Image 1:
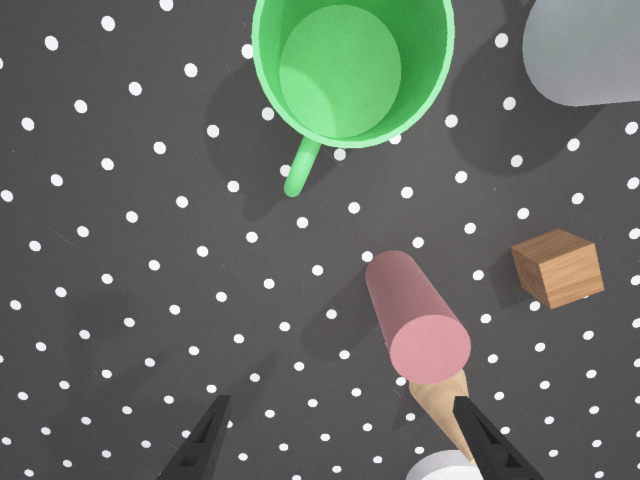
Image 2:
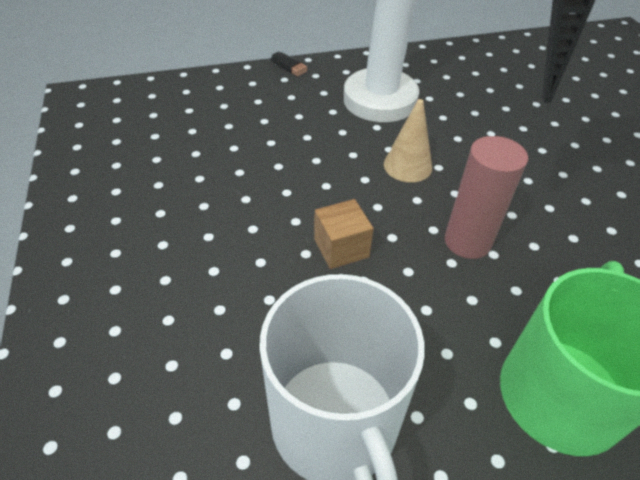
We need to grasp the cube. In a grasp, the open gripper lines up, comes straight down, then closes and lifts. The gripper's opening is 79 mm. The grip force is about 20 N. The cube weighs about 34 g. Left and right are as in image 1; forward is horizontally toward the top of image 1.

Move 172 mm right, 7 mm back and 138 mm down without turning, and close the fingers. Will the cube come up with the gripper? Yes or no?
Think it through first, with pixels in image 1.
Open fingertips: (510, 272) and (617, 273)
Their height above the table: 26 mm
Way in: clear.
The fingers overlap it by 12 mm from their tips.
Width at the pads: 44 mm
Once gripped, the pads press on it about 20° from head-on.
Weight: about 34 g
Center of mass: (554, 267), 3 mm horizontally from the middle of where it's gripped
The pads can hold that.
Answer: Yes

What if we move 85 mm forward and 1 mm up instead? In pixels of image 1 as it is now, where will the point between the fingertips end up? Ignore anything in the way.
(348, 158)

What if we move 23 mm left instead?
(278, 403)

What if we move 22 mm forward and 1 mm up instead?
(344, 351)

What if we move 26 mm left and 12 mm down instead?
(273, 380)
